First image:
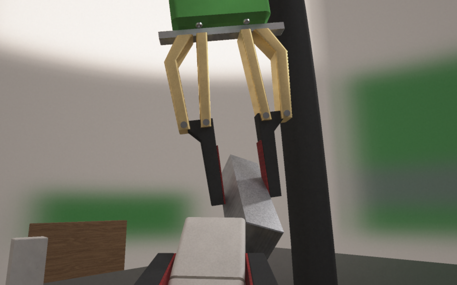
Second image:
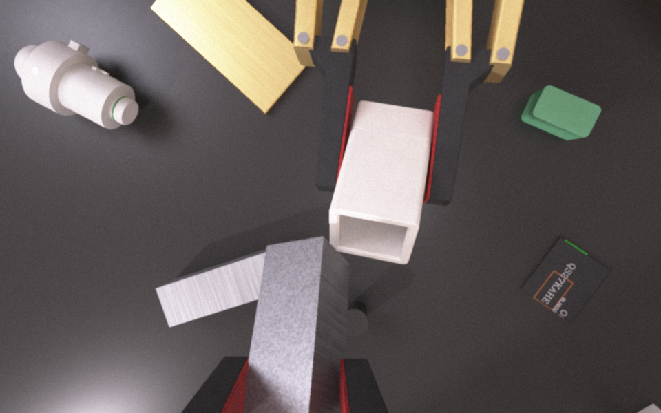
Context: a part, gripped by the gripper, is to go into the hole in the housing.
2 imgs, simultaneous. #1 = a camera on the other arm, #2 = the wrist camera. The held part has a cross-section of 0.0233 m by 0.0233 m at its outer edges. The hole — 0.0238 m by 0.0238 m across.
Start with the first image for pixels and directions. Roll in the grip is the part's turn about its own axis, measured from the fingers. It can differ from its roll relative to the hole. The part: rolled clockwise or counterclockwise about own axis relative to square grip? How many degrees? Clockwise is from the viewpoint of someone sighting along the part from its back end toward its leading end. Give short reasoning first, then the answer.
Across its leading end, its midline runs from (238, 238) to (274, 247)
Square in the fingers, that would run from (237, 245) to (276, 241)
So it's rolled about 26° counterclockwise
Answer: 26 degrees counterclockwise
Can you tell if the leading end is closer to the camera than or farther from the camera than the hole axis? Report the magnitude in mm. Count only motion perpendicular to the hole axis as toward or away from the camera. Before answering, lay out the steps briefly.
The first image: leading end at (256, 243), hole at (216, 239)
The second image: leading end at (309, 253), hole at (370, 238)
Let g be the gap along the axis, d the offset away from the first image's camera, and s the offset to the right in the first image
s ≈ 22.1 mm
In the first image it looks 0.8 mm out along the axis: 0.69 g - 0.72 d + 0.07 s = 0.8
In the second image it looks 10.3 mm out along the axis: 0.87 g + 0.48 d + 0.04 s = 10.3
Solving: g = 6.7 mm, d = 7.5 mm
Answer: 7.5 mm farther
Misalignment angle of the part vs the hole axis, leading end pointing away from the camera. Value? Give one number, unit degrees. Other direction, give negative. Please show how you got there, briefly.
Leading end at (256, 243)
50 mm back along its center line: (243, 192)
If it were straight, that would be at (254, 192)
The difference has a component of 1.0 px farther from the camera
At about 1.18 px/mm, that's 1.0 / 1.18 = 0.8 mm
Its back end leans asin(0.8 / 50) = 1° that way, so its leading end points closer to the camera
Answer: -1
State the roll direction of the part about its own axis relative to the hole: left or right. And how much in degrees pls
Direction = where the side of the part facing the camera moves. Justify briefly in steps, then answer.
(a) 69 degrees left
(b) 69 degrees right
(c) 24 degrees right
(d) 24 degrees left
Across its leading end, its midline runs from (238, 238) to (274, 247)
Matched to the hole, that would run from (237, 245) to (276, 241)
So it's rolled about 24° right
Answer: c
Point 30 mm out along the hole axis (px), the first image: (220, 205)
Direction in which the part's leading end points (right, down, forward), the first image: [0.10, 0.42, -0.90]
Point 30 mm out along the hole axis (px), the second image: (354, 316)
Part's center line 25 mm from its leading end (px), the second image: (302, 318)
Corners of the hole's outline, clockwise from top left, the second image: (339, 215), (407, 228), (399, 259), (338, 247)
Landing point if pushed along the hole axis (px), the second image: (313, 238)
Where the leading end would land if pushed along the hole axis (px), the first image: (257, 252)
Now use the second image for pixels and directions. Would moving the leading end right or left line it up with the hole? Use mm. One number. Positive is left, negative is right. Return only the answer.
-20.8
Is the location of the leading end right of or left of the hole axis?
Left
